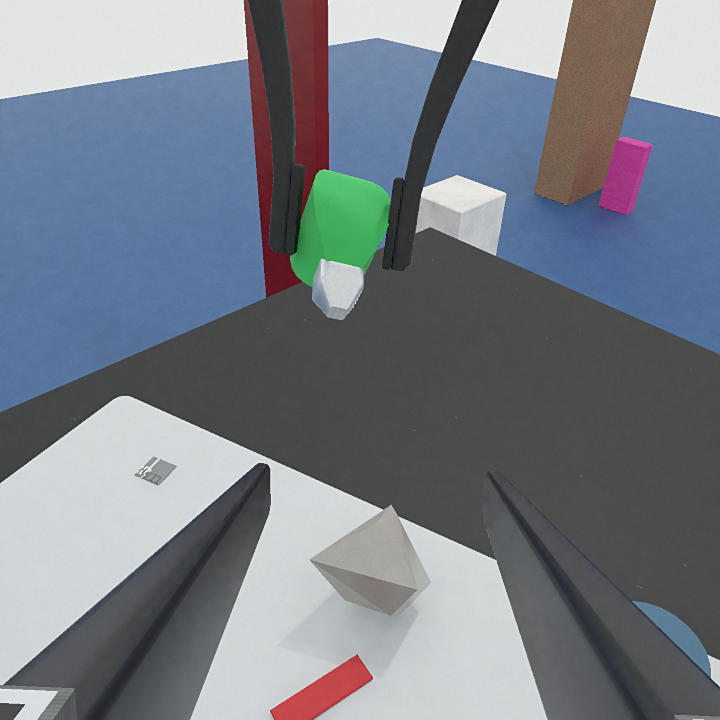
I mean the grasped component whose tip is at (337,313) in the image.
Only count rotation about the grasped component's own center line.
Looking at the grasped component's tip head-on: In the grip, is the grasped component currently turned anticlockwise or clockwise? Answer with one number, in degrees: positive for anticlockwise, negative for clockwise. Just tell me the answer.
-17
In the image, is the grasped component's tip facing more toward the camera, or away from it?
toward
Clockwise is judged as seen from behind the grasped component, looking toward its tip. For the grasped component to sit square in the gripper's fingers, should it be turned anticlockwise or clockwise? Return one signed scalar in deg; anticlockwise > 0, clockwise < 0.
-17
